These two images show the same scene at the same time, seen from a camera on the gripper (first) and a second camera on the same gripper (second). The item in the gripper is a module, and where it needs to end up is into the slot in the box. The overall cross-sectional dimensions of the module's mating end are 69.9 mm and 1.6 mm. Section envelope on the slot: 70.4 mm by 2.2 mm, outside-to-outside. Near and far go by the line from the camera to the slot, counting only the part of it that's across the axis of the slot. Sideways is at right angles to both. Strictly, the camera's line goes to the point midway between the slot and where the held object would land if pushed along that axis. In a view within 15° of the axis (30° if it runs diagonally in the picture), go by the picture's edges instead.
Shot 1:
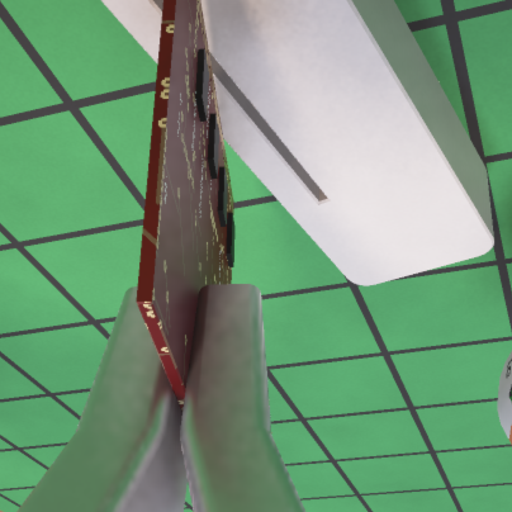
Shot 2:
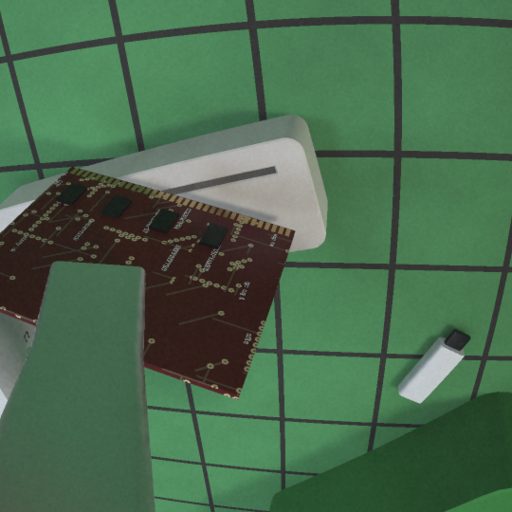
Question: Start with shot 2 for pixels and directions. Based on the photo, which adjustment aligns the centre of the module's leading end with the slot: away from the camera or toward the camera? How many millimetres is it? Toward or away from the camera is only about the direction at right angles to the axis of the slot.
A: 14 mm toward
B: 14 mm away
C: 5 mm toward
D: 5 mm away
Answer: D

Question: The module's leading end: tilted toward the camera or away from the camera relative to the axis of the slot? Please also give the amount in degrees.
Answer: toward, 4°

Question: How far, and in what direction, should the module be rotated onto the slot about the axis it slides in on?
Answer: 28 degrees counterclockwise

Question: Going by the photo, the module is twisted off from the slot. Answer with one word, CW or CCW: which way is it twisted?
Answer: CW
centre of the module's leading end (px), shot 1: (209, 82)
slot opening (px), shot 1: (231, 89)
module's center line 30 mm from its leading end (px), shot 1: (202, 229)
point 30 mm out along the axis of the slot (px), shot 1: (216, 220)
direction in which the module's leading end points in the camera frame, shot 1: [-0.01, -0.88, 0.47]
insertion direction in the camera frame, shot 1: [0.04, -0.84, 0.54]
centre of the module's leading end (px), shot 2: (178, 197)
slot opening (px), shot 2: (162, 194)
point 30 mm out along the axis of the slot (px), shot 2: (129, 246)
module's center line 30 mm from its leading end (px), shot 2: (137, 255)
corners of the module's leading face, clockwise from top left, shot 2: (76, 167), (290, 229), (289, 233), (76, 171)
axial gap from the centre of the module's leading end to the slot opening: 5 mm
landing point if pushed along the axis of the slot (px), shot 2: (182, 190)
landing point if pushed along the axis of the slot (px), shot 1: (212, 63)
